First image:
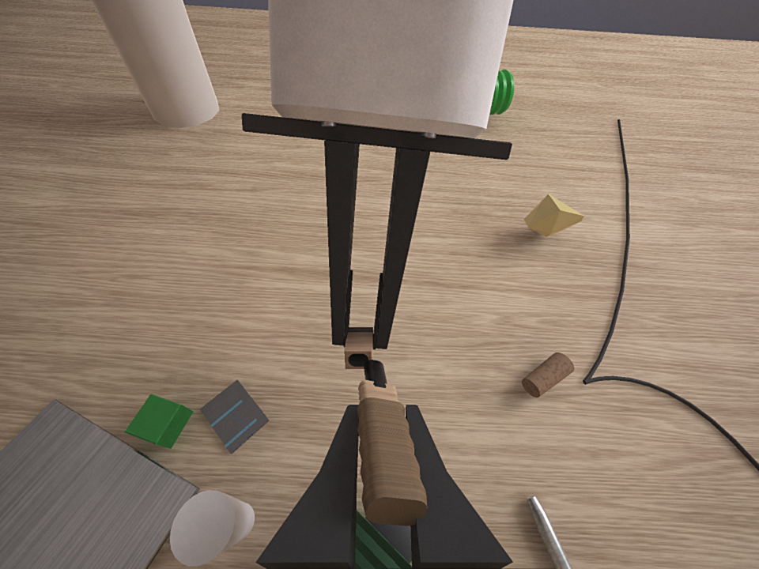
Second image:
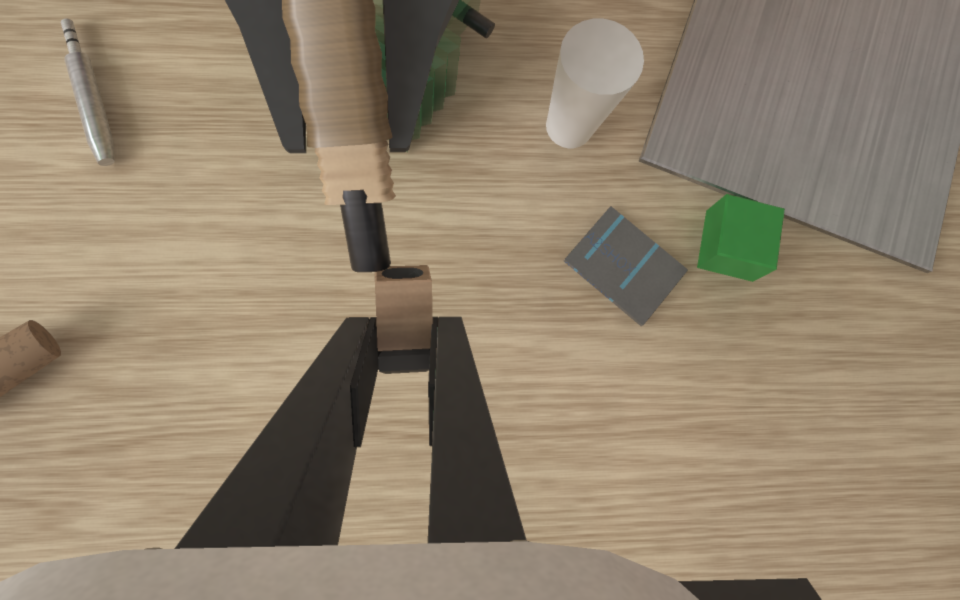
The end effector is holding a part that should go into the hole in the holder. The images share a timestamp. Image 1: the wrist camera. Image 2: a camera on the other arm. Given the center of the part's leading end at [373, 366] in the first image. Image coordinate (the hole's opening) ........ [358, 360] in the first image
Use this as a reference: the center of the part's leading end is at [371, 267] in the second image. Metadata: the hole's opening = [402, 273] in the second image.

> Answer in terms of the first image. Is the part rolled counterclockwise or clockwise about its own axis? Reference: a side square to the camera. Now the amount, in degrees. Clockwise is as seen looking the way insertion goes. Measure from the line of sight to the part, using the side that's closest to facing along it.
24° clockwise
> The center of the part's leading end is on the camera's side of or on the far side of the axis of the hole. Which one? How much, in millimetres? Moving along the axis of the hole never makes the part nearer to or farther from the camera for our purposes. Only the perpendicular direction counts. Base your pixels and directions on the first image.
2.3 mm to the far side
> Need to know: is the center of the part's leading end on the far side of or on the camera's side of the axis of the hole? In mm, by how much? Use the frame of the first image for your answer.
2.3 mm to the far side
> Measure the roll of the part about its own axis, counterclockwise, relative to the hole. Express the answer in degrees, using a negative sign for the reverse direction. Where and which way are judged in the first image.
-17
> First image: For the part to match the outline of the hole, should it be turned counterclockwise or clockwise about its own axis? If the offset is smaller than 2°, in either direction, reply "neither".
counterclockwise
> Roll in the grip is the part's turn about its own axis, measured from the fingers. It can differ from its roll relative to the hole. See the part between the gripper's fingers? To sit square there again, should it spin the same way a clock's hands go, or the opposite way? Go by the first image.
It should spin the opposite way to a clock's hands, by 17°.
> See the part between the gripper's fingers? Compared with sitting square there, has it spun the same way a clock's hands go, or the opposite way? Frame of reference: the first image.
It has spun the same way as a clock's hands, by 17°.
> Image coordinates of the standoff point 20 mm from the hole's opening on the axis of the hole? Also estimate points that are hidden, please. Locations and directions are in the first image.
[355, 388]
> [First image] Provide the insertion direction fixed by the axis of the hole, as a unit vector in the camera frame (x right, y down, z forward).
[0.00, -0.35, 0.94]
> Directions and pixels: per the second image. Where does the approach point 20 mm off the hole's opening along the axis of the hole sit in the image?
[400, 186]
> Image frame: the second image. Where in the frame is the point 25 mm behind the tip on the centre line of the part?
[353, 158]
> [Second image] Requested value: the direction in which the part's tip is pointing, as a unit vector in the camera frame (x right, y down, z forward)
[0.10, 0.92, 0.39]
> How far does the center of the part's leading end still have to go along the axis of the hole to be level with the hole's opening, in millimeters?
0.6 mm
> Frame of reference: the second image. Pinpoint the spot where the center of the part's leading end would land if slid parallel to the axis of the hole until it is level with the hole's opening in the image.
[371, 269]
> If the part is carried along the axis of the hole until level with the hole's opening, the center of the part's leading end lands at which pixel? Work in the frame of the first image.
[373, 365]
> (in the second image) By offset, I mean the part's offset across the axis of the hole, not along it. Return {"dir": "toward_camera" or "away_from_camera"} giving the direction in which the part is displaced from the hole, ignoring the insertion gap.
{"dir": "away_from_camera"}
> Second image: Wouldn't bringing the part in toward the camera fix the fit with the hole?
Yes
